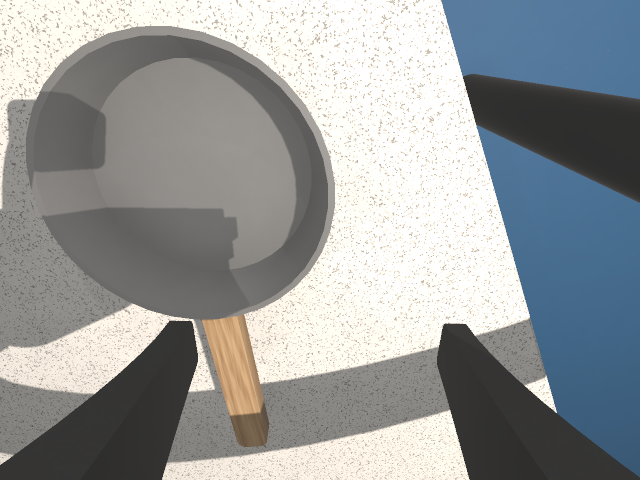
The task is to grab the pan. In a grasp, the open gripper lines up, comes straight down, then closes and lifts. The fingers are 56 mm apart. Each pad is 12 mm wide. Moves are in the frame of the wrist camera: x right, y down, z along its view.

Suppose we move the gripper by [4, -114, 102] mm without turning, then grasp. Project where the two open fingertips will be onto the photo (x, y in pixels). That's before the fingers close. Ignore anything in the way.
[270, 54] and [384, 55]

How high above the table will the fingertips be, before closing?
14 mm

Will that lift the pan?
No

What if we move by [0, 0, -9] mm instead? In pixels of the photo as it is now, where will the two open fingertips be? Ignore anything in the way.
[181, 351] and [453, 353]

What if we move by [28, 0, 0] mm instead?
[316, 339] and [560, 341]
